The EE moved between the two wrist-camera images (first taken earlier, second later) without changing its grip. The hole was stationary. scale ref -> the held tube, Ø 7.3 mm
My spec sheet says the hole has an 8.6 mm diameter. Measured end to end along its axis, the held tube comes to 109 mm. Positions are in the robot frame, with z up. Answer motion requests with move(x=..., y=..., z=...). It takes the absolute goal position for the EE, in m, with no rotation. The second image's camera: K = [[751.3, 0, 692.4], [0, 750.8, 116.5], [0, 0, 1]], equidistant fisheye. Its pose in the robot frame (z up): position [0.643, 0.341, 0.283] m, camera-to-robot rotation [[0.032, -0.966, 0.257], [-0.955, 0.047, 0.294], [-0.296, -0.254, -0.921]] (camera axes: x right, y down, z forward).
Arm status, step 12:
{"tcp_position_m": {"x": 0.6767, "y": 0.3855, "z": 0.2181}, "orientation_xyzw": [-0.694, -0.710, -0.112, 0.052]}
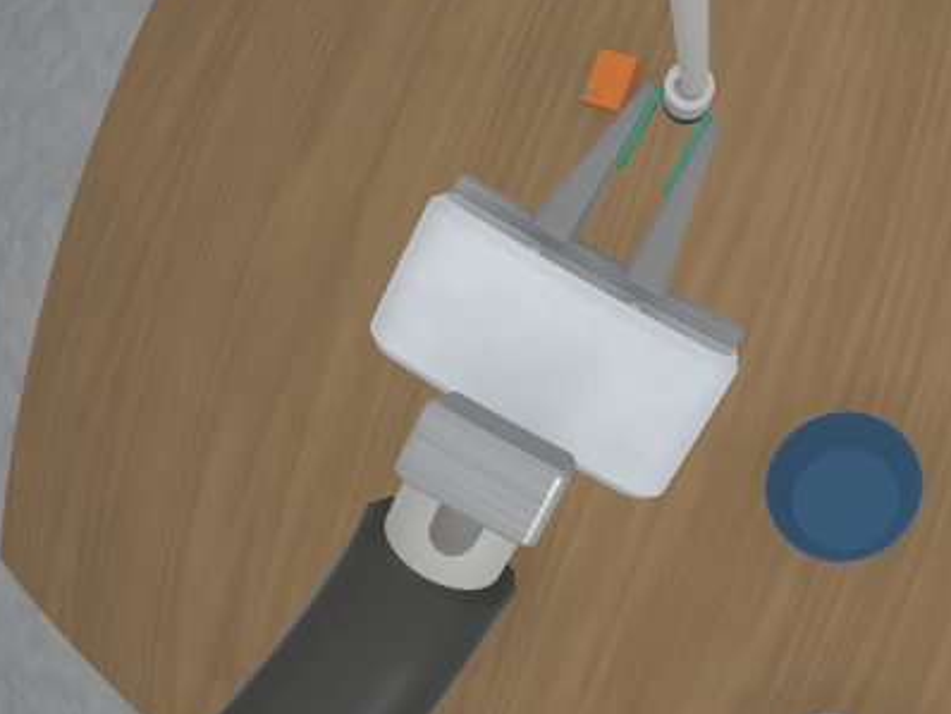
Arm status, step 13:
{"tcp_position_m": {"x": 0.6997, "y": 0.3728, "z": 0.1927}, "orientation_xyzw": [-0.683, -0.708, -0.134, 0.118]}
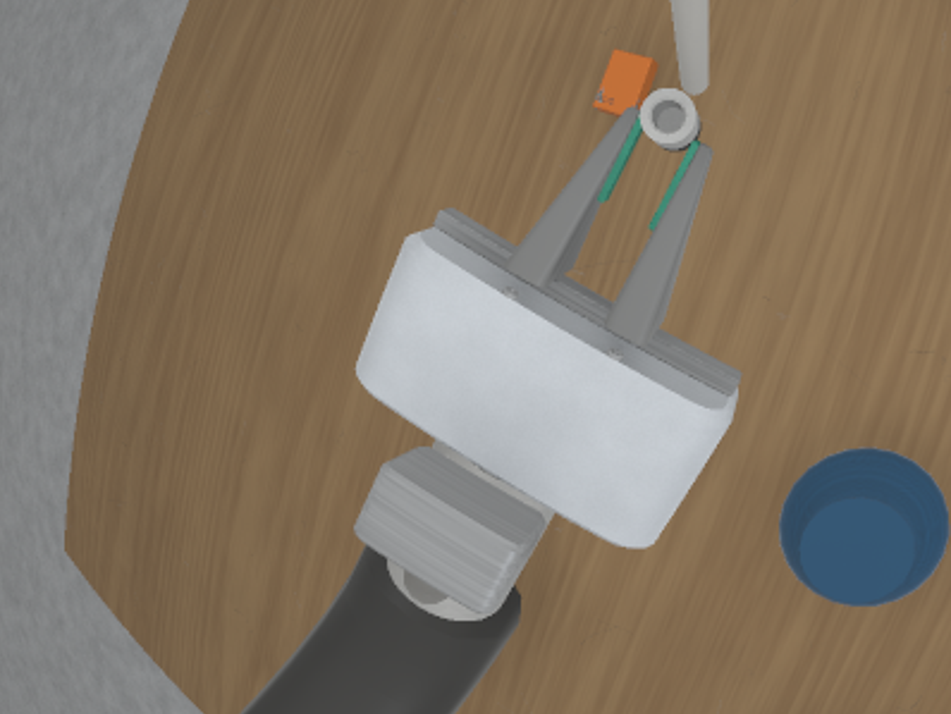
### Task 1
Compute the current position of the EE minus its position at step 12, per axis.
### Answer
{"x": 0.0230, "y": -0.0127, "z": -0.0254}
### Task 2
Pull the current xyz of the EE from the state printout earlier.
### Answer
{"x": 0.6997, "y": 0.3728, "z": 0.1927}
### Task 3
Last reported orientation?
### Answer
[-0.683, -0.708, -0.134, 0.118]
